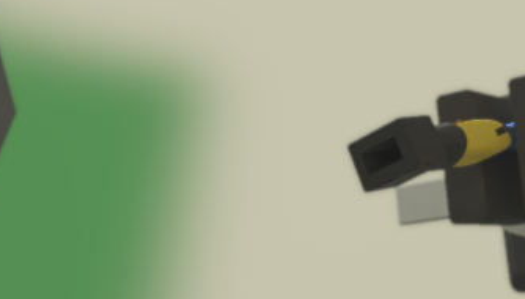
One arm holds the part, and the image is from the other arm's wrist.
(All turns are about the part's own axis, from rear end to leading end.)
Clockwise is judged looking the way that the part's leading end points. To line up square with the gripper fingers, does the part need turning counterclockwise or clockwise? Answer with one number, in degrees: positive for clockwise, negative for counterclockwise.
-13.1
